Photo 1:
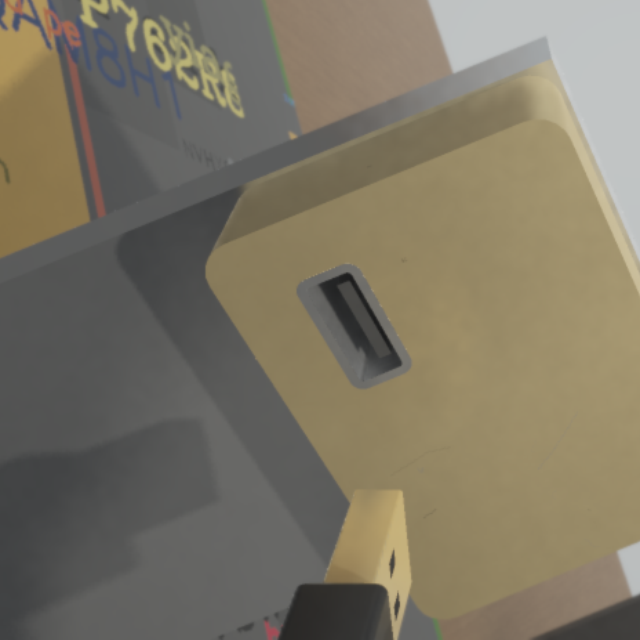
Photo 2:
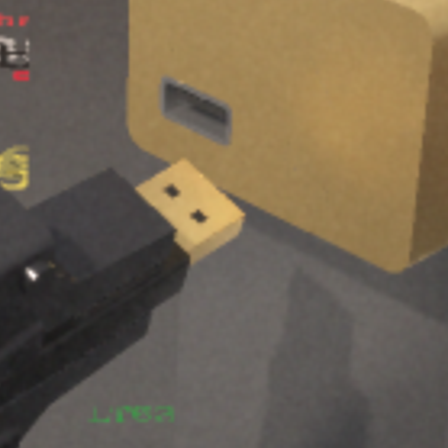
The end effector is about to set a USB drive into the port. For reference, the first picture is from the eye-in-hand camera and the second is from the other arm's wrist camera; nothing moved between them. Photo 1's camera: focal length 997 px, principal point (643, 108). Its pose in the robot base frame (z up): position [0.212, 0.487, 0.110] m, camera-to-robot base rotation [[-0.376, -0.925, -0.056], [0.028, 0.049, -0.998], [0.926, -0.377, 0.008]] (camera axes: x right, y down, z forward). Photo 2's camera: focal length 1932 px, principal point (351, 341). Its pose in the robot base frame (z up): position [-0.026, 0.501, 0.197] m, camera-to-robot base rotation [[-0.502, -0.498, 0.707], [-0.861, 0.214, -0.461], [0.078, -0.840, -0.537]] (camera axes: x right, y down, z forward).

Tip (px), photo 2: (212, 196)
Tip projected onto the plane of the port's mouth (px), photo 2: (274, 168)
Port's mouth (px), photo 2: (195, 110)

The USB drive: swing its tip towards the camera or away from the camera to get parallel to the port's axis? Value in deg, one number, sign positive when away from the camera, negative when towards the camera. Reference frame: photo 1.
4

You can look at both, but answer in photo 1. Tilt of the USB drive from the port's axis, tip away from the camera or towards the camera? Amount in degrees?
Towards, 4°
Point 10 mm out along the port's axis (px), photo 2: (145, 131)
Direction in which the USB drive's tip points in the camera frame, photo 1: [-0.01, -0.39, 0.92]
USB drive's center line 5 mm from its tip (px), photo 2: (186, 212)
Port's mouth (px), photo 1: (355, 327)
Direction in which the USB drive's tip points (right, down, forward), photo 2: [0.66, -0.48, 0.57]
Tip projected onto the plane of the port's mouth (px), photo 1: (394, 449)

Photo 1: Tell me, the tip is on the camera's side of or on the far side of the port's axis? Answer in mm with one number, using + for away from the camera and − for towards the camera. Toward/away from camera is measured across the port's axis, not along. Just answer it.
14.6

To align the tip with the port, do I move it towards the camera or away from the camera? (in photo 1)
Towards

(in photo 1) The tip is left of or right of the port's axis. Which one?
Right

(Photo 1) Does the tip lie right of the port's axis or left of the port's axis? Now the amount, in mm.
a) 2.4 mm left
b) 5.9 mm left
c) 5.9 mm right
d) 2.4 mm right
c
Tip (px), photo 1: (384, 535)
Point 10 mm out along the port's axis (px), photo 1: (343, 387)
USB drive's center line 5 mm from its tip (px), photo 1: (371, 578)
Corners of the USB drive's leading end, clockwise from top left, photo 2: (185, 157), (246, 214), (239, 235), (179, 178)

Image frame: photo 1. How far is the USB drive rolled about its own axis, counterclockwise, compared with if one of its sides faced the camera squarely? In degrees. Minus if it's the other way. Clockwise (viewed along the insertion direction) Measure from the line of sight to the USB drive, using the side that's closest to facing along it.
17

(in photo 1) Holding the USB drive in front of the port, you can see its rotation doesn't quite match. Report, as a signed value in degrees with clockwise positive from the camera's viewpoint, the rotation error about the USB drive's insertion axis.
+21 degrees
